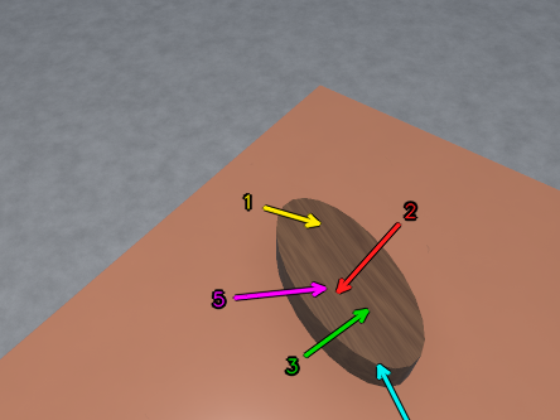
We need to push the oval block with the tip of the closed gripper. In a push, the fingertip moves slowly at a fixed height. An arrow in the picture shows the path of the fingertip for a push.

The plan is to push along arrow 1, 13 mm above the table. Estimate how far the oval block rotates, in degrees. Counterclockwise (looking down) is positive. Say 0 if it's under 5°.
-17
